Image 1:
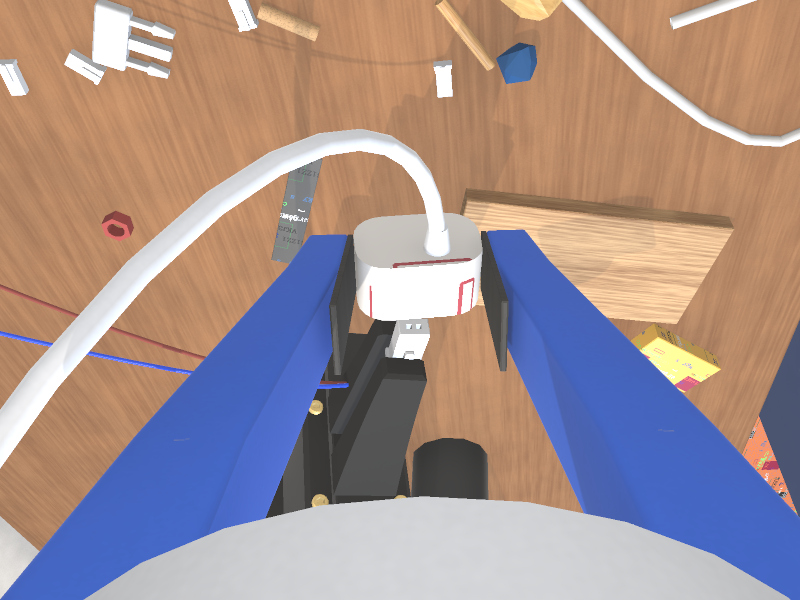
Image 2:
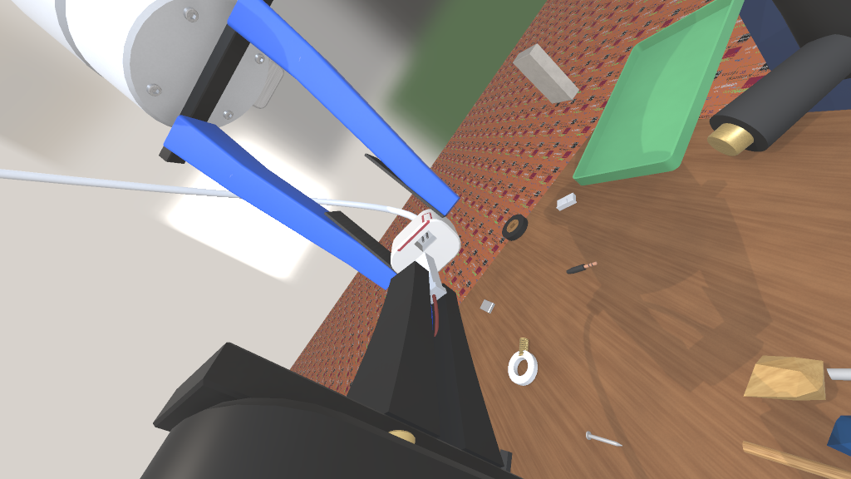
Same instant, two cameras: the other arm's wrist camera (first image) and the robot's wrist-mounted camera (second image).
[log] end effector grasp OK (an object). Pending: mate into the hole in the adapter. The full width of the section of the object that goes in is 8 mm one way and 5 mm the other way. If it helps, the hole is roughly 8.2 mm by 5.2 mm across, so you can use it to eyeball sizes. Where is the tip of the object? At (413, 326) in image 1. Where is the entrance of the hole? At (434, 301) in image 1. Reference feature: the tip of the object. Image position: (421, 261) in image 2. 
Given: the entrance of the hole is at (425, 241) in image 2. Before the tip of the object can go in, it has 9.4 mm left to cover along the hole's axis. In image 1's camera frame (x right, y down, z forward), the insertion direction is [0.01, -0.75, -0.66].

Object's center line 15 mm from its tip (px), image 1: (404, 353)
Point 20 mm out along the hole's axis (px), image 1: (431, 358)
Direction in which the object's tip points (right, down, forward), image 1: [0.15, -0.53, -0.84]
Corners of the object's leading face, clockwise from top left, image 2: (409, 264), (424, 251), (433, 257), (418, 270)
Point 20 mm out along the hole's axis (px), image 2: (428, 262)
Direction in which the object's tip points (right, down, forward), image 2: [-0.19, -0.60, 0.78]
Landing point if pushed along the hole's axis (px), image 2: (420, 251)
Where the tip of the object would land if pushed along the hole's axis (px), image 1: (414, 298)

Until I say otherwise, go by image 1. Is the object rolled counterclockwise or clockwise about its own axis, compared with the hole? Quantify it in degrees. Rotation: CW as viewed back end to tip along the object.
0 degrees

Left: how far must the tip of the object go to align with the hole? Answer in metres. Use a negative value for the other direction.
-0.005

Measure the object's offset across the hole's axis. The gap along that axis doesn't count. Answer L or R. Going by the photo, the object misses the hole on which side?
L

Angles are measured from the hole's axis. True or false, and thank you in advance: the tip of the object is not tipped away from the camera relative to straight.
True

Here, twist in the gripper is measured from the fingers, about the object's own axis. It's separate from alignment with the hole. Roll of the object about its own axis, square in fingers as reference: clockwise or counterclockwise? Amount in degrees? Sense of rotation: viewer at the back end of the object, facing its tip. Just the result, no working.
0 degrees

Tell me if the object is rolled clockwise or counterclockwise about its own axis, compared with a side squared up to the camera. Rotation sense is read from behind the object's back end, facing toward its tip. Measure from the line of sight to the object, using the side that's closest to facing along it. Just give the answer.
Clockwise

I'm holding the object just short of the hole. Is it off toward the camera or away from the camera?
It's off away from the camera.

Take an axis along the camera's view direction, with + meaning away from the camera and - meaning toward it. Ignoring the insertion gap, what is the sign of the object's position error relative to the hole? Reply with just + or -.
+

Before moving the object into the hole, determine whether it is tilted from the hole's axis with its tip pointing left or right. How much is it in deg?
Right, 9 degrees
